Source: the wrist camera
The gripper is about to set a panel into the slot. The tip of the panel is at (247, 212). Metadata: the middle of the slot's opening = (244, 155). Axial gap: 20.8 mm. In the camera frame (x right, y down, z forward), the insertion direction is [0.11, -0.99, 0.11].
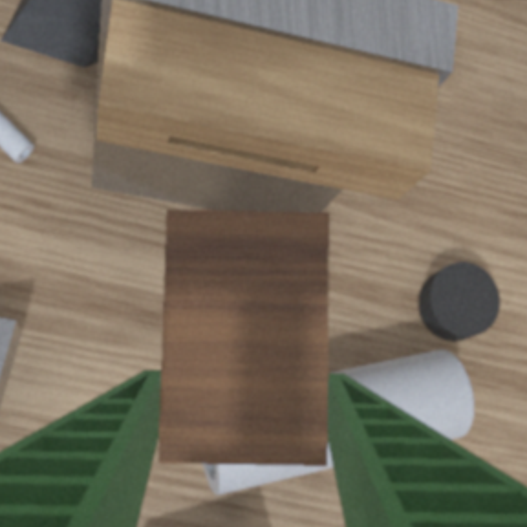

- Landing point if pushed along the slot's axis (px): (256, 132)
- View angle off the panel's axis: 69°
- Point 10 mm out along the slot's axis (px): (240, 191)
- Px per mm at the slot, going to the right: 3.8
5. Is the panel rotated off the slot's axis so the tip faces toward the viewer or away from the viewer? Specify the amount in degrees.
0°
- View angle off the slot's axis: 66°
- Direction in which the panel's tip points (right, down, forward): [0.02, -0.99, 0.11]
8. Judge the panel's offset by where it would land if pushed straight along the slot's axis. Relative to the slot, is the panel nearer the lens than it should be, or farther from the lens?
Nearer
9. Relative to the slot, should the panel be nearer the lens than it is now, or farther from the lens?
Farther
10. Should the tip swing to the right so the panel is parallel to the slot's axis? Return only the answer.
Yes
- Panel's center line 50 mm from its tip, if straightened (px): (225, 414)
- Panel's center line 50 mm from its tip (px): (243, 415)
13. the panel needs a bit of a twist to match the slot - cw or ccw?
cw
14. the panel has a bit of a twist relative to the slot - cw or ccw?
ccw
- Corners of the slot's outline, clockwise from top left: (169, 136), (319, 166), (314, 172), (167, 143)
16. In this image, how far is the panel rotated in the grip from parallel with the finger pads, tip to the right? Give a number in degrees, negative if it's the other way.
0
